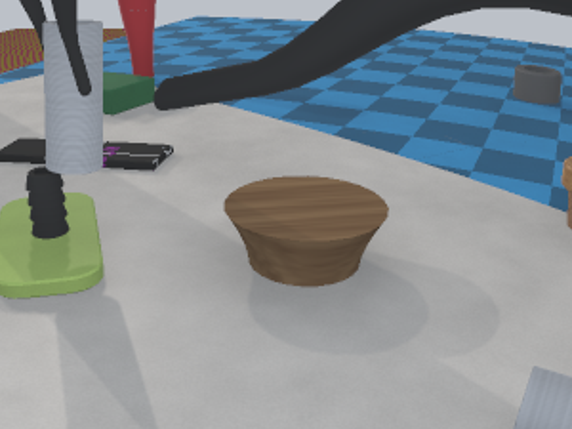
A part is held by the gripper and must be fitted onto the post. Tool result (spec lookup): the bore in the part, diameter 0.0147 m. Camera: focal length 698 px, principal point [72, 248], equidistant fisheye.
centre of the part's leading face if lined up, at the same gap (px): [42, 166]
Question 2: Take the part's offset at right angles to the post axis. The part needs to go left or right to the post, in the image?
Left
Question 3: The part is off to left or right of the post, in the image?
Right
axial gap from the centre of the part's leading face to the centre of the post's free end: 1.8 mm
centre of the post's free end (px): [42, 171]
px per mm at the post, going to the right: 2.8
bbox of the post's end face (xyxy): [27, 166, 57, 176]
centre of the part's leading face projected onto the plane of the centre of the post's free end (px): [74, 171]
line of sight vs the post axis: 71°
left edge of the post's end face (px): [27, 173]
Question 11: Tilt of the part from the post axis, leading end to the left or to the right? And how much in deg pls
6° left
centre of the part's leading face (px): [74, 166]
